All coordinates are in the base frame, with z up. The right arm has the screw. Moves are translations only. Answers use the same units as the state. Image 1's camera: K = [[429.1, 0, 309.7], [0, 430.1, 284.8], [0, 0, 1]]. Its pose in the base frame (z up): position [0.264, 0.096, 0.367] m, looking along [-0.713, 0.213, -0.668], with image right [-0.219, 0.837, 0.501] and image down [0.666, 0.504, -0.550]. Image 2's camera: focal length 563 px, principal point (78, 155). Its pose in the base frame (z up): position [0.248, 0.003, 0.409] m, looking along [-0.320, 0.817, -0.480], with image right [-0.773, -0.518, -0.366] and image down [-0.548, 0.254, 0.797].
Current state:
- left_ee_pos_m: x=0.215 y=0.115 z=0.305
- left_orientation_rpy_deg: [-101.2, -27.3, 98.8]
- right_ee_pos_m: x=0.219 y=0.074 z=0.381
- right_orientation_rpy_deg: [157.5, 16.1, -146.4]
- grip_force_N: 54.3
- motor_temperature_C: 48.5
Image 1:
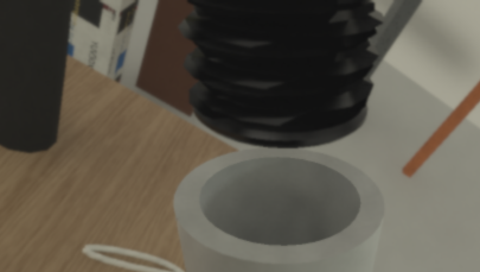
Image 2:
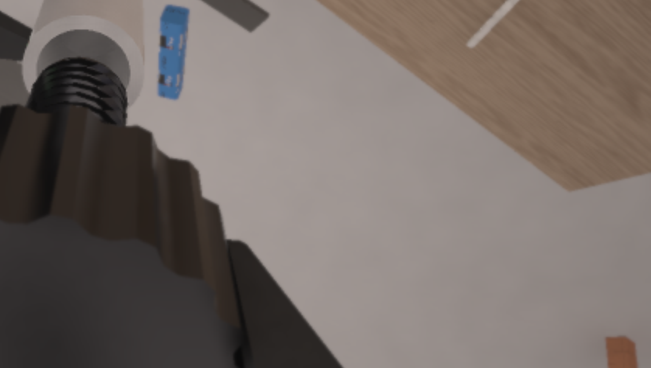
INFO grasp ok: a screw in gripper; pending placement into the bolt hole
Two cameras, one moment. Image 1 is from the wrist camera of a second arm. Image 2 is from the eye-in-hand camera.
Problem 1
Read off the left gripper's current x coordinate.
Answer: 0.215 m
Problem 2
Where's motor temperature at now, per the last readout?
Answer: 48.5 C
